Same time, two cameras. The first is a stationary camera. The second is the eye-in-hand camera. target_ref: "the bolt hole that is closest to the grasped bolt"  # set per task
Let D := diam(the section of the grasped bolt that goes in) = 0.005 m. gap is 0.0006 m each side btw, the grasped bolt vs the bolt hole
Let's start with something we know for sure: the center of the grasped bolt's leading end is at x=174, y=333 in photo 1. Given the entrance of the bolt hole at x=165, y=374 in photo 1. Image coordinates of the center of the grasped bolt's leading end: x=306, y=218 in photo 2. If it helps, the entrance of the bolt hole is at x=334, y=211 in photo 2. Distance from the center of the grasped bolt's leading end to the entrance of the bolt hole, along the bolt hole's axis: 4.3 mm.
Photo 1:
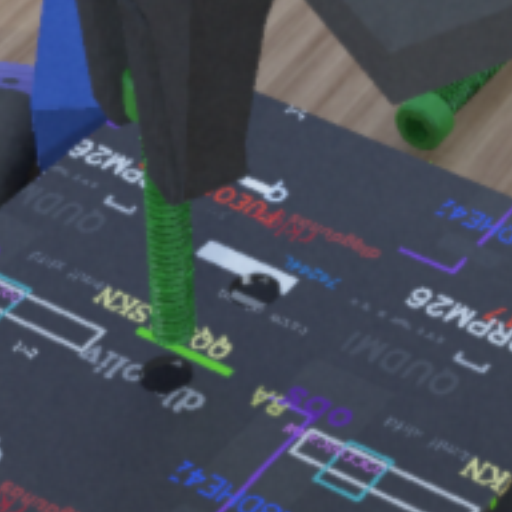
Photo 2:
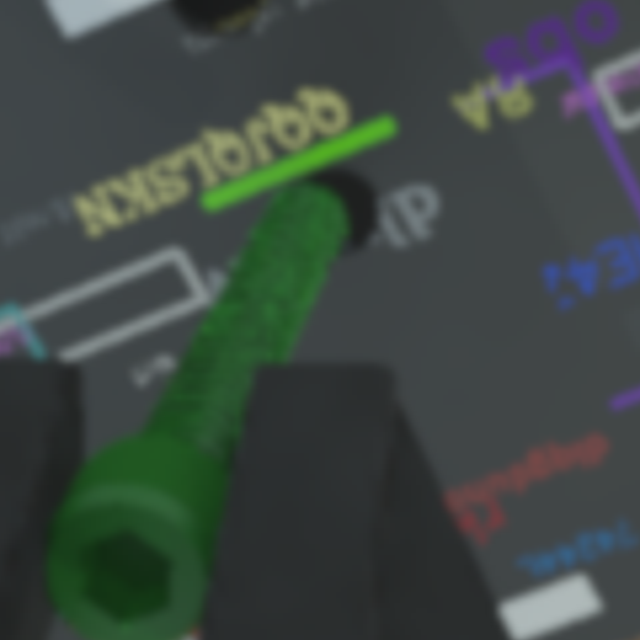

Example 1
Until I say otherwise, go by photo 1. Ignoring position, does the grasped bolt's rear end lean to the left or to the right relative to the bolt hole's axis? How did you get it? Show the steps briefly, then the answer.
Tip at x=174, y=333
10 mm back along its center line: x=170, y=260
If it were straight, that would be at x=166, y=267
The difference has a component of 5.1 px to the right
At about 9.38 px/mm, that's 5.1 / 9.38 = 0.5 mm
Its rear end leans asin(0.5 / 10) = 3° that way, so its tip points to the left
=> right
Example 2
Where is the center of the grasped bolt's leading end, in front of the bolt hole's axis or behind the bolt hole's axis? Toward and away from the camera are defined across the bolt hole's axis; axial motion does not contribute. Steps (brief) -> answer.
Photo 1: tip at x=174, y=333, bolt hole at x=165, y=374
Photo 2: tip at x=306, y=218, bolt hole at x=334, y=211
Let g be the gap along the axis, d the offset away from photo 1's camera, and s the offset to the right in photo 1
s ≈ 1.4 mm
In photo 1 it looks 4.3 mm out along the axis: 0.72 g + 0.7 d = 4.3
In photo 2 it looks -1.6 mm across the axis (right is positive): -0.99 d + 0.13 s = -1.6
Solving: g = 4.2 mm, d = 1.8 mm
=> behind
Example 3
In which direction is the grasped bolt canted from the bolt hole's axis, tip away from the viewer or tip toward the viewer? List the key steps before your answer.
If it were straight, the grasped bolt would be seen about 47° from end-on
It's seen about 53° from end-on
Its rear end leans 53 - 47 = 6° away from the viewer, so its tip points toward the viewer
=> toward
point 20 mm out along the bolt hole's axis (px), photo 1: x=149, y=240
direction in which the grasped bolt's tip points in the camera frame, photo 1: [-0.07, 0.85, 0.53]
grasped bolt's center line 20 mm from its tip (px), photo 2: x=216, y=396
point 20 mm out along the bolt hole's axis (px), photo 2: x=285, y=410
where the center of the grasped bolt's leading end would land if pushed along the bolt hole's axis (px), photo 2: x=316, y=183
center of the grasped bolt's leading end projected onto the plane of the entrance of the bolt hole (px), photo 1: x=177, y=361
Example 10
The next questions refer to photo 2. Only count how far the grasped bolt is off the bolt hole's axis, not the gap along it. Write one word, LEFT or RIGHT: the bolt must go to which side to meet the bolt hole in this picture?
RIGHT
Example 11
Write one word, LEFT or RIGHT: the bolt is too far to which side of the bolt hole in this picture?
LEFT
